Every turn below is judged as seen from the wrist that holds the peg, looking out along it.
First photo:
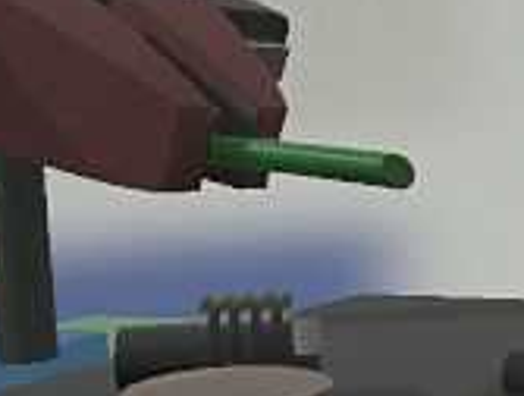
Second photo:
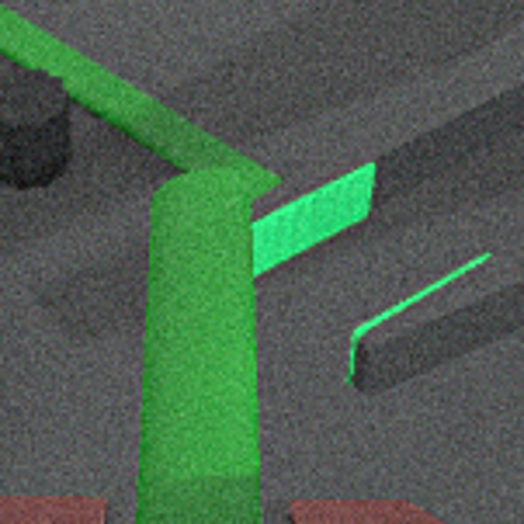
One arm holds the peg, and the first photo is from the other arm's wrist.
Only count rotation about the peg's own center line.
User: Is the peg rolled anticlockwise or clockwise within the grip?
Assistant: Anticlockwise

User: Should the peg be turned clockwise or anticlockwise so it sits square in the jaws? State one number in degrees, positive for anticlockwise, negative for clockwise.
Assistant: -17
